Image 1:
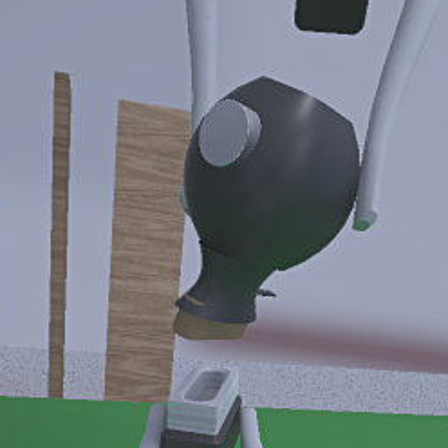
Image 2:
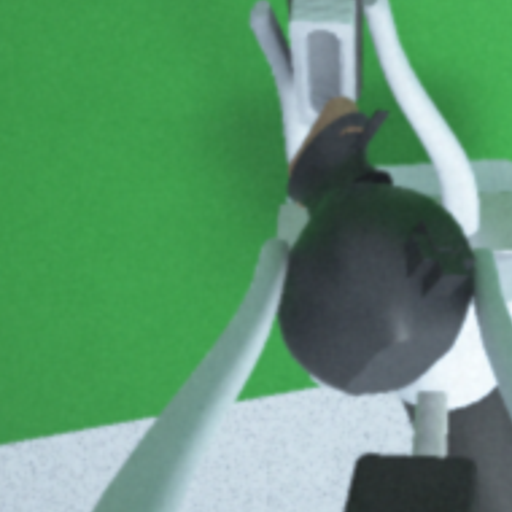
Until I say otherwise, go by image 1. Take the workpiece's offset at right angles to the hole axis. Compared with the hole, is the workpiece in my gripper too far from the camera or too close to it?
It's too close to the camera.
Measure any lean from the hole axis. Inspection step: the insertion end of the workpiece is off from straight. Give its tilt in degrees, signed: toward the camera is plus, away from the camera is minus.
-4.2°
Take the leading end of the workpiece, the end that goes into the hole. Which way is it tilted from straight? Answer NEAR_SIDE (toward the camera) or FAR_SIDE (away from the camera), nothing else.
FAR_SIDE
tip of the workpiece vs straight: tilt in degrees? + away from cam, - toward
+4.2°
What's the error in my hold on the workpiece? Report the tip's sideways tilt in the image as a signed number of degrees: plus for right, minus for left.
-19.0°
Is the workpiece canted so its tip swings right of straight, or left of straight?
Left
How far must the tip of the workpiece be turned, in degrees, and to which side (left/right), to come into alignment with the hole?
19.0 degrees, right
